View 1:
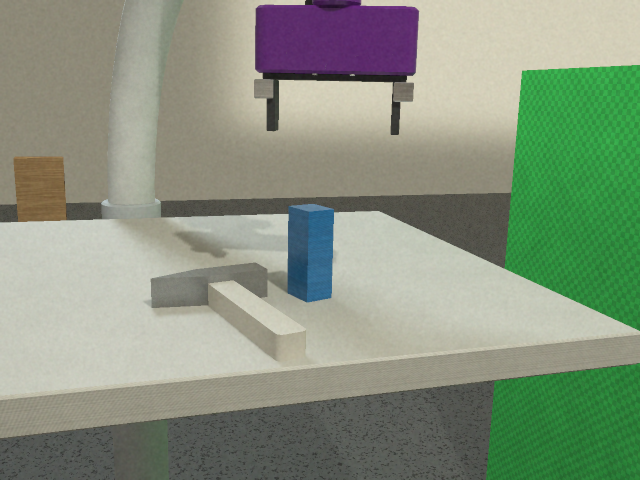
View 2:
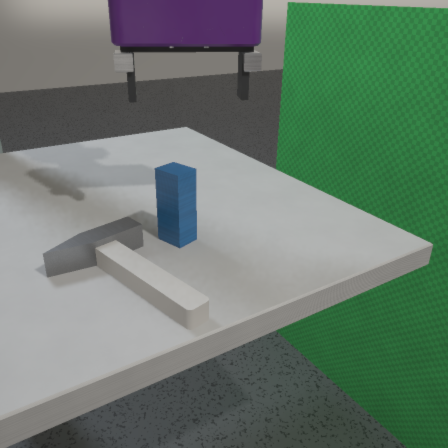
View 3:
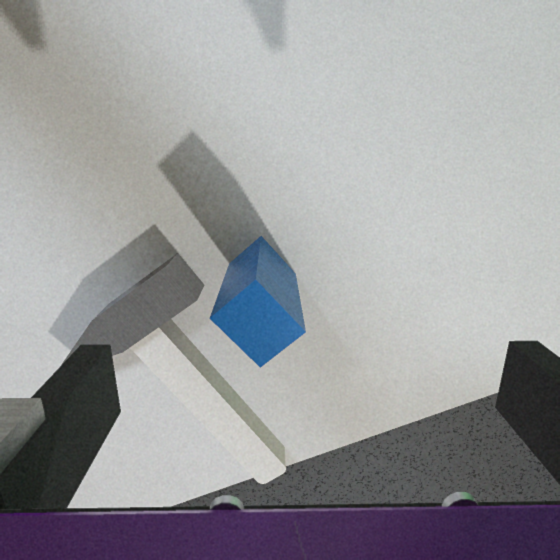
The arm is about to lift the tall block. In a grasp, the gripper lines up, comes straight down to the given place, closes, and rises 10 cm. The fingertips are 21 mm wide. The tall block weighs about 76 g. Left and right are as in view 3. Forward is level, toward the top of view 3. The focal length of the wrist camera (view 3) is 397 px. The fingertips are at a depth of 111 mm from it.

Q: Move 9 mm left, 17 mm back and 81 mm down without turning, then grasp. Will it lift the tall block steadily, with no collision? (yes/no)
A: yes
